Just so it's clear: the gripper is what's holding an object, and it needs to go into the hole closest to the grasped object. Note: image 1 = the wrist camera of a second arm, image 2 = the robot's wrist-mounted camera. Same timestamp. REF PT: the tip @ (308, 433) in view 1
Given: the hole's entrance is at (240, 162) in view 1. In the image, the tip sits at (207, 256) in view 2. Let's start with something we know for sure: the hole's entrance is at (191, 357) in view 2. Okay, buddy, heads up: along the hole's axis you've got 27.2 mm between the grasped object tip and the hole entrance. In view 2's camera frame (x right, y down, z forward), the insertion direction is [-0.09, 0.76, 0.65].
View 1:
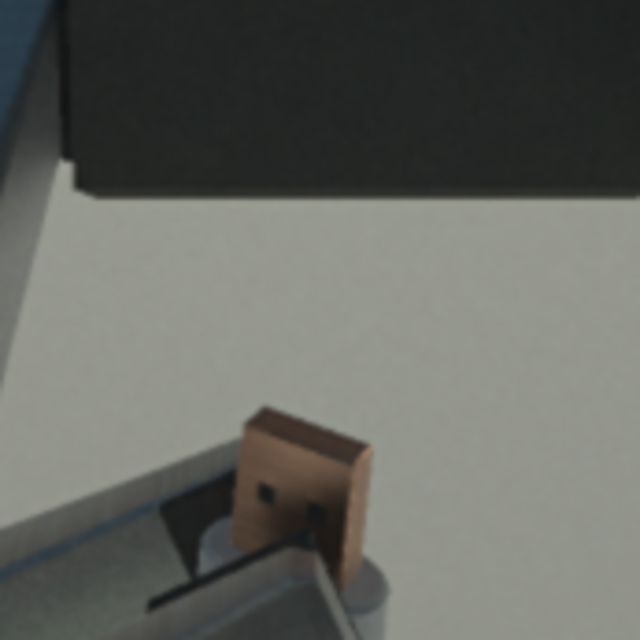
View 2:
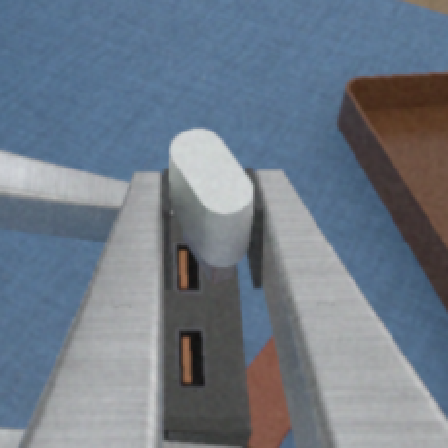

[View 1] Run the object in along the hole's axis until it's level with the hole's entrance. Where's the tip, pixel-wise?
(308, 160)
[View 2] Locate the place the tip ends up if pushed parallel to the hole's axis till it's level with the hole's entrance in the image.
(191, 329)
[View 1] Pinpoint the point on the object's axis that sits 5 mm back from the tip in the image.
(302, 485)
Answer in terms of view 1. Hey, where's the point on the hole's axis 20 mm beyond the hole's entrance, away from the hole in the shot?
(241, 364)
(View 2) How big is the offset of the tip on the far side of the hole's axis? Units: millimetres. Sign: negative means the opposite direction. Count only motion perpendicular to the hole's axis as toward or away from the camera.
+6.2
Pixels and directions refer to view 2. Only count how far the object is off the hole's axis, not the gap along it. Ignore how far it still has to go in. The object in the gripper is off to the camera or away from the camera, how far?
Away from the camera, 6.2 mm.
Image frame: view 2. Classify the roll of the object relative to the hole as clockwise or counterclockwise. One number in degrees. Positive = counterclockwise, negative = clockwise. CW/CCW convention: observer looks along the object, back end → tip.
+28
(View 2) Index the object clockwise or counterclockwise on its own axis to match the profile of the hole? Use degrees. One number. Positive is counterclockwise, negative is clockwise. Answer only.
-28
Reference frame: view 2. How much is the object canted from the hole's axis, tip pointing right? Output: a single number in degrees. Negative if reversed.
+5
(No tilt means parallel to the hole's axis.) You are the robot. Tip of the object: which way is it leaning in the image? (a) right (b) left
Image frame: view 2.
a
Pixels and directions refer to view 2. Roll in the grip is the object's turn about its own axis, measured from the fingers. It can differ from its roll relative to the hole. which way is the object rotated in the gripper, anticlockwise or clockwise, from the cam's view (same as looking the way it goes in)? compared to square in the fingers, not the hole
anticlockwise
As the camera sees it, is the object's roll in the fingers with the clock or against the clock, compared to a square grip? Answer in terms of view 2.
against the clock
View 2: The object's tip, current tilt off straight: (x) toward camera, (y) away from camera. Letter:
y
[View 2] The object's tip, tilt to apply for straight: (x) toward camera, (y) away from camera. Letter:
x
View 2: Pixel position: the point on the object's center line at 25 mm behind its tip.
(210, 184)
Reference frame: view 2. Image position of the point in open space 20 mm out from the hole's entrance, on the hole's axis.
(202, 305)
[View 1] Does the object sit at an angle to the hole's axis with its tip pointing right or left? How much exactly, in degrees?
Right, 6°
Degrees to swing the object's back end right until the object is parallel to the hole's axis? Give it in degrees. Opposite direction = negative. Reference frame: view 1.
+6
